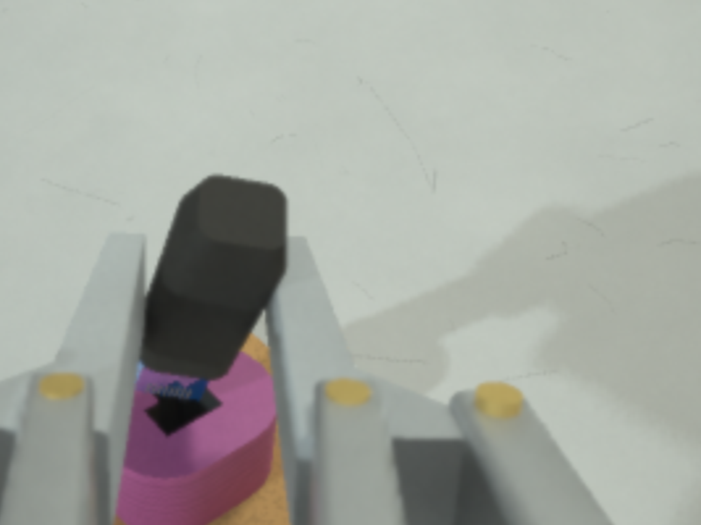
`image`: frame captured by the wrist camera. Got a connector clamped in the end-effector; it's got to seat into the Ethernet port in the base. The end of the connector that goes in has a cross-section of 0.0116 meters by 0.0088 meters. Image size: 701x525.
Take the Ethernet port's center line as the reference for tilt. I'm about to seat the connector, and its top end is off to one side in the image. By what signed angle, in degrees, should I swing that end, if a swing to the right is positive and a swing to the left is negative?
-12°
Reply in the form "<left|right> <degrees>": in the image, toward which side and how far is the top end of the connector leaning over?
right 12
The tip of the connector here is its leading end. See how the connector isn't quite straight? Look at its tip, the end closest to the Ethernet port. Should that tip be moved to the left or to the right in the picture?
Right
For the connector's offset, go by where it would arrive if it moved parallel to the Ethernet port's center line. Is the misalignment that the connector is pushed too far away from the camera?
Yes
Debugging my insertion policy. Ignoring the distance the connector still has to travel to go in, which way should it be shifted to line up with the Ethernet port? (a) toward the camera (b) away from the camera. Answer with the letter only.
a
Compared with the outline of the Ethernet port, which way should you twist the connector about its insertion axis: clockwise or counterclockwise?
Twist it counterclockwise.
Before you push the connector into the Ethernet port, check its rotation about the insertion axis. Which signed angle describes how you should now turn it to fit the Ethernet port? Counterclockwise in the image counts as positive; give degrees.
+37°
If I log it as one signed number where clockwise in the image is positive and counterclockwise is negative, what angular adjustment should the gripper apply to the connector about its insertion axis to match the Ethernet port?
-37°
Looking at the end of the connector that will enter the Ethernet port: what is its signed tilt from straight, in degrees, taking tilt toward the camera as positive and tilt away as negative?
-17°
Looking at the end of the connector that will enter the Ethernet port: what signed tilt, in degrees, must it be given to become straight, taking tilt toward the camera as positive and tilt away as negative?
17°
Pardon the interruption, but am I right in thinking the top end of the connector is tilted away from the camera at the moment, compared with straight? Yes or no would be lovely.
No
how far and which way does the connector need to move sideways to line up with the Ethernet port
3 mm right
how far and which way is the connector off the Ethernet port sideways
3 mm left
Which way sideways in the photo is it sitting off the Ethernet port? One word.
left
